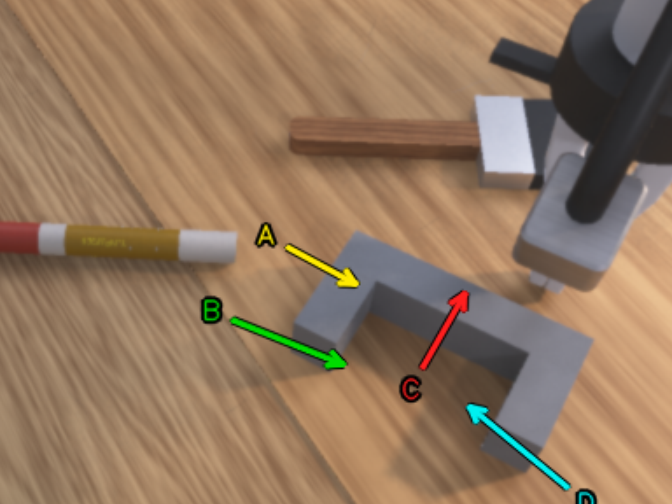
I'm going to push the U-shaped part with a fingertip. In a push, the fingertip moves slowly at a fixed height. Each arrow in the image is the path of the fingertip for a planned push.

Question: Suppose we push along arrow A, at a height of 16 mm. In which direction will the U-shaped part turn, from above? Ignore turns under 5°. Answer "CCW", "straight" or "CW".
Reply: straight
